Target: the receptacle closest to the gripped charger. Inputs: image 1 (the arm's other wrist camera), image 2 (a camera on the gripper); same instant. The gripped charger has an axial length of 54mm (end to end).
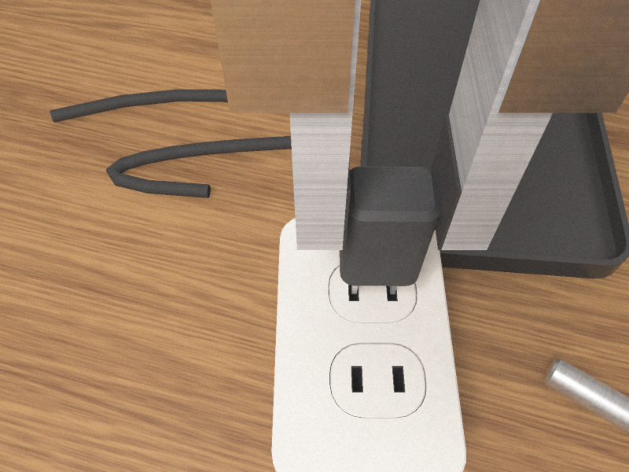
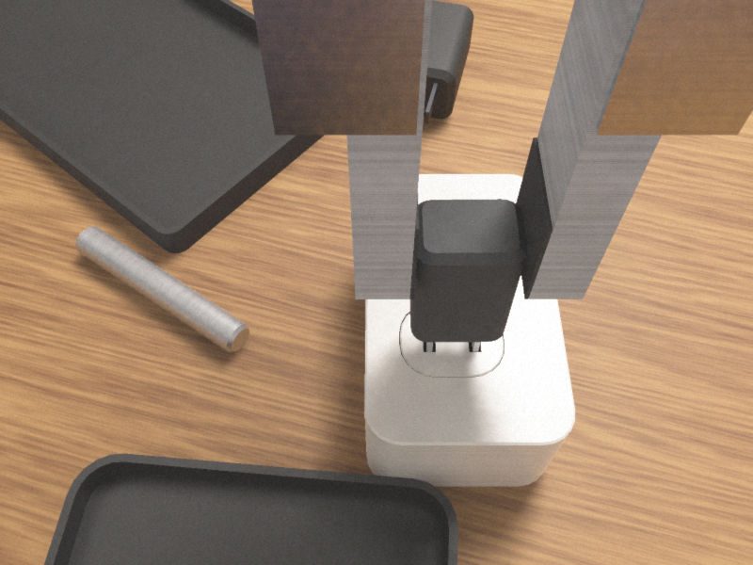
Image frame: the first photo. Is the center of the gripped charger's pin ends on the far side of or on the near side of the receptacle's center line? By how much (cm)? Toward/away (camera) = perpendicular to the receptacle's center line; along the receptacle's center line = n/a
0.13 cm to the far side
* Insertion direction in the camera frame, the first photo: [0.00, 0.53, 0.85]

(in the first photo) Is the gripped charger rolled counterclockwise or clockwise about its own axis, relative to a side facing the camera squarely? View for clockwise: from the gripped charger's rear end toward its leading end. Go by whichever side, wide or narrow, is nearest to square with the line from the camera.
Counterclockwise
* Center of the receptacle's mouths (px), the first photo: (372, 289)
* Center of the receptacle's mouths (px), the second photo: (451, 338)

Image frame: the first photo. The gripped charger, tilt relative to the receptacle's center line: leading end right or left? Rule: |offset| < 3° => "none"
none

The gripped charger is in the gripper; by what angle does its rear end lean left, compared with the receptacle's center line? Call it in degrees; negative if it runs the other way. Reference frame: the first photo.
-1
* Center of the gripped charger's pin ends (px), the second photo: (451, 342)
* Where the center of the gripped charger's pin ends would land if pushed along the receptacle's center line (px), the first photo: (372, 286)
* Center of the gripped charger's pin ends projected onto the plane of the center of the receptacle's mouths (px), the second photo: (451, 342)
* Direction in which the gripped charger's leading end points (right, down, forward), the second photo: [0.02, 0.53, 0.85]
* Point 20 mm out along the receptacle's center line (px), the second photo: (458, 302)
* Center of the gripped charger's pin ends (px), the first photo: (372, 286)
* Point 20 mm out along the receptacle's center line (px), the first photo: (378, 259)
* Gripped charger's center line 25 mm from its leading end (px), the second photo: (459, 295)
